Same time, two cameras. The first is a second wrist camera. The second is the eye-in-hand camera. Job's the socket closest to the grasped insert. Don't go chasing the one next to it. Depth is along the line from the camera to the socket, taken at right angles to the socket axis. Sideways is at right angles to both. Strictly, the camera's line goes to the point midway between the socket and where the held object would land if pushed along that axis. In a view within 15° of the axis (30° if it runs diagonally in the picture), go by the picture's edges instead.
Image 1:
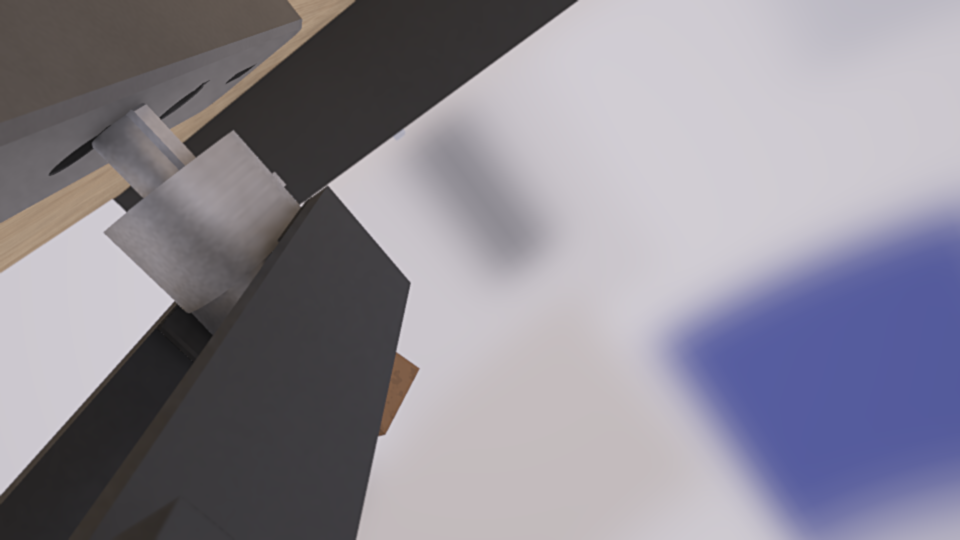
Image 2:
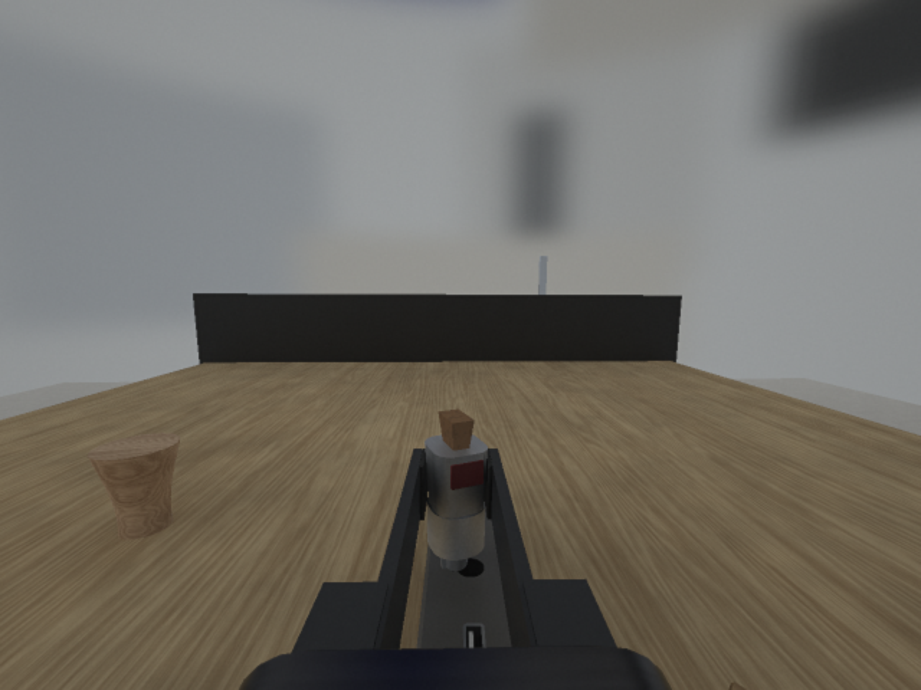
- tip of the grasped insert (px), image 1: (118, 125)
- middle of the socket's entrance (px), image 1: (82, 151)
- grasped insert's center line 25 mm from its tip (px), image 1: (241, 253)
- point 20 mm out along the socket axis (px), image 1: (186, 255)
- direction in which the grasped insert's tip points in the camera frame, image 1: [-0.58, -0.73, -0.36]
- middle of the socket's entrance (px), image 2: (470, 567)
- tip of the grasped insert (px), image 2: (455, 563)
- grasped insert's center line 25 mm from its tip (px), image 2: (455, 505)
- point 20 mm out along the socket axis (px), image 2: (470, 520)
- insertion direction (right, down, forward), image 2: [0.00, 0.99, 0.15]
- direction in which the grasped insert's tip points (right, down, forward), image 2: [0.00, 0.99, 0.15]
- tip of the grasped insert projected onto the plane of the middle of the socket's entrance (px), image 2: (455, 563)
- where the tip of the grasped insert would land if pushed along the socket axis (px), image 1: (117, 124)

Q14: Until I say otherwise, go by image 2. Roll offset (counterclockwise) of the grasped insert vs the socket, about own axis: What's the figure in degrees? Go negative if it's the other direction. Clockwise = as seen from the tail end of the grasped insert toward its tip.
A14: 22

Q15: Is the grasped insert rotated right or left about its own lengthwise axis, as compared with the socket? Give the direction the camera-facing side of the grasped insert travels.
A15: right

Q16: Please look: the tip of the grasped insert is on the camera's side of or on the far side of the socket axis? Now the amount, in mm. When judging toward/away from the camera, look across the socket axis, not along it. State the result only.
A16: 2.1 mm to the far side

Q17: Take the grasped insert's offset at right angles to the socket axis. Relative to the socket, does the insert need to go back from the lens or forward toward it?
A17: Forward toward the lens, 2.1 mm.

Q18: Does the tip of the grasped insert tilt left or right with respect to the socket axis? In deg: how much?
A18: 0°

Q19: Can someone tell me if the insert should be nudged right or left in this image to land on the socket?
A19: It should be nudged right.

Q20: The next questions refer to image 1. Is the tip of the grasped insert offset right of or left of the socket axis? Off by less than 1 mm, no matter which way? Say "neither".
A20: right

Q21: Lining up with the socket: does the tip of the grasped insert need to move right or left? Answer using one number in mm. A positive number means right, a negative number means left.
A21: -6.1
